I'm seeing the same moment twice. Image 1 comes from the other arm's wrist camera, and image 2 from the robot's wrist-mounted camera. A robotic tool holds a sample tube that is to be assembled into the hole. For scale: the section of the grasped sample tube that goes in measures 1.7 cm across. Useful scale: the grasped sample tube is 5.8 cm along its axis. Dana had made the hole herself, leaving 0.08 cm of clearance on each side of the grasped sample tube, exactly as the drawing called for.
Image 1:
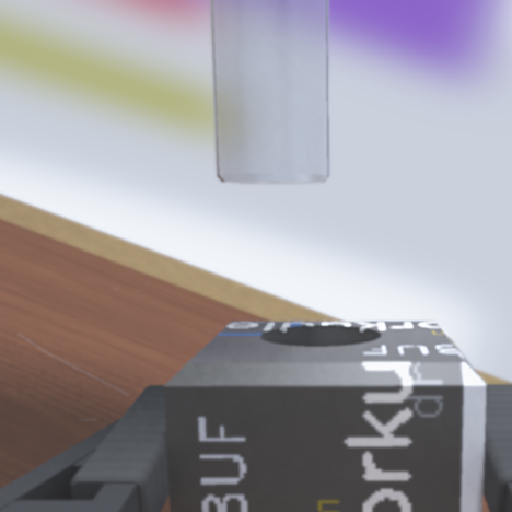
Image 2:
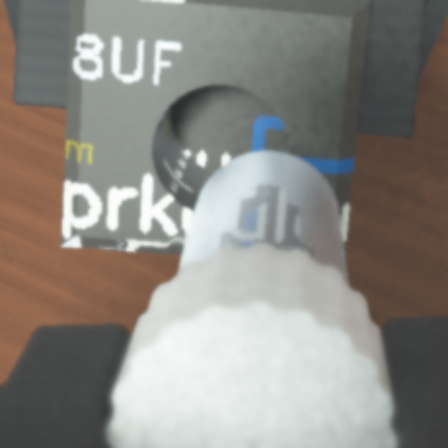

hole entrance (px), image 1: (321, 334)
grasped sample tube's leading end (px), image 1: (273, 182)
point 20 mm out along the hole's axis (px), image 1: (319, 201)
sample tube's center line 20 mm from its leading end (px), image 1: (270, 42)
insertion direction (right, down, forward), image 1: [0.00, 0.99, 0.17]
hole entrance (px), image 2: (220, 152)
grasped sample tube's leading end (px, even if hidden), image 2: (267, 219)
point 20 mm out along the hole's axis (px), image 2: (211, 190)
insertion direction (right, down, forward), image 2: [-0.03, -0.27, 0.96]
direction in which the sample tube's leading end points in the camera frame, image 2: [-0.03, -0.27, 0.96]
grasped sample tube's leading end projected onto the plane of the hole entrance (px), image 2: (270, 172)
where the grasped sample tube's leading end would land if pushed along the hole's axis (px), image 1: (277, 332)
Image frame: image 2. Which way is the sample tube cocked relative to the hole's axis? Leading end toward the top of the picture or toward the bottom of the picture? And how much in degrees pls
0°
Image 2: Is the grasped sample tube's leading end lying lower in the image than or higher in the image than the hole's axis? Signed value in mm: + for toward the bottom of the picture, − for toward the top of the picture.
2.9
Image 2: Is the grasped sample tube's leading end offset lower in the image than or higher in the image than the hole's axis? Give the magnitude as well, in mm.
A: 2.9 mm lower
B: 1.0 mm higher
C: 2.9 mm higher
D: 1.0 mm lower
A
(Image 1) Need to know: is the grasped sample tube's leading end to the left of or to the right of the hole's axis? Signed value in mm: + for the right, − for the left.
-6.8
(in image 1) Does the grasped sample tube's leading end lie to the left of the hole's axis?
yes
